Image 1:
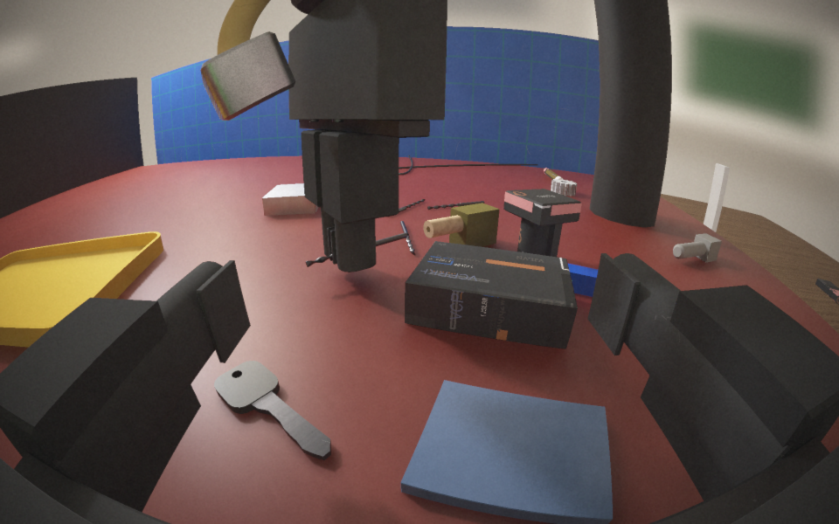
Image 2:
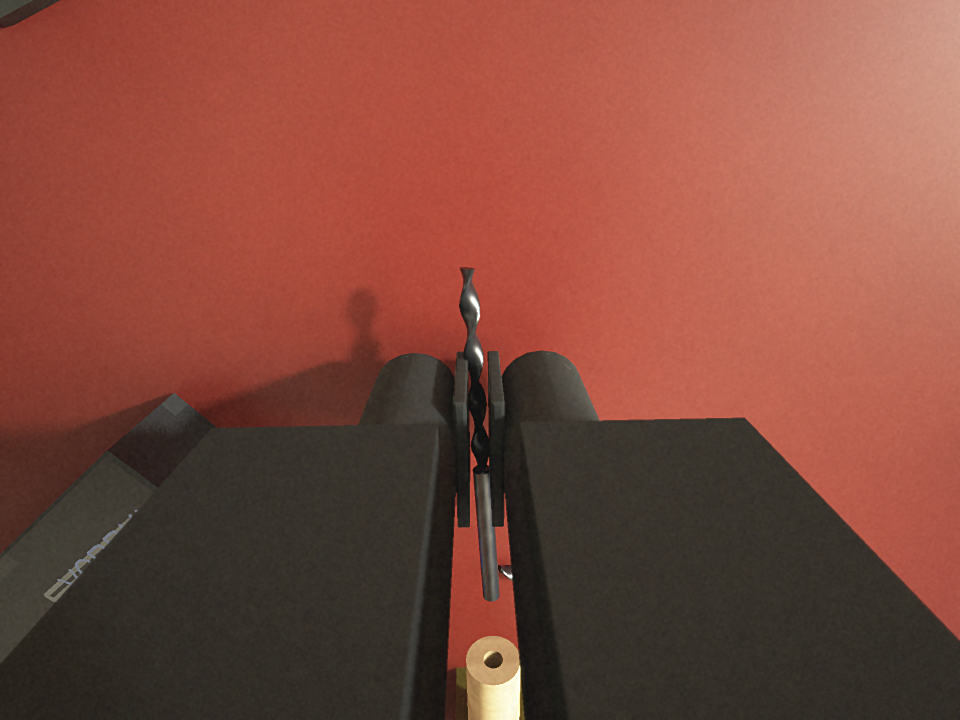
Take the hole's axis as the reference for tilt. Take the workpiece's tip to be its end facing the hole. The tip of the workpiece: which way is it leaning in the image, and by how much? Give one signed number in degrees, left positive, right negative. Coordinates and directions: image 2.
-2.9°
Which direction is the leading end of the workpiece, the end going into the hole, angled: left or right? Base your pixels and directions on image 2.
right
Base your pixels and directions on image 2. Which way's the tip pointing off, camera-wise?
Toward the camera.
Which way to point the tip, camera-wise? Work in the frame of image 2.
Away from the camera.
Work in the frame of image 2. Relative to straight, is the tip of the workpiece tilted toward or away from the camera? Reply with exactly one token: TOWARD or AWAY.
TOWARD
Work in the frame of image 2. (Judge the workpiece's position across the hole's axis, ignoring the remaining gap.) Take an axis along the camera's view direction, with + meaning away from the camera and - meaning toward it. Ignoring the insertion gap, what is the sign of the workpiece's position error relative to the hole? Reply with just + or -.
+
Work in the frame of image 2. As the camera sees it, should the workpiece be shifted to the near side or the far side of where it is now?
the near side
